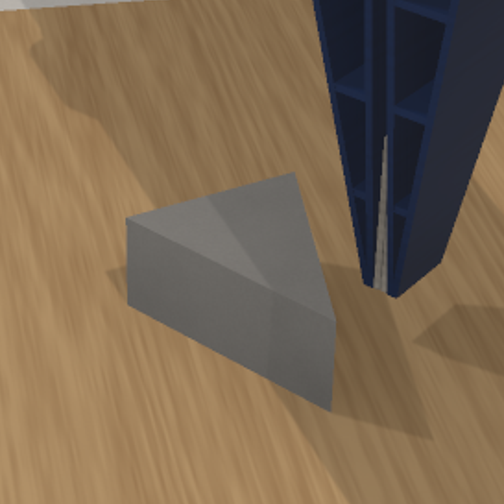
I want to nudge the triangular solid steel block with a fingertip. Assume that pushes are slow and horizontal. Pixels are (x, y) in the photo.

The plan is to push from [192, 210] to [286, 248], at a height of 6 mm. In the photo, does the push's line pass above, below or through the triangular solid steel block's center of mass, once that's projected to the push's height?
Above it

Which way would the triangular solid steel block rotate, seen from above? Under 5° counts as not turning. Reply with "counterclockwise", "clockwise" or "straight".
clockwise
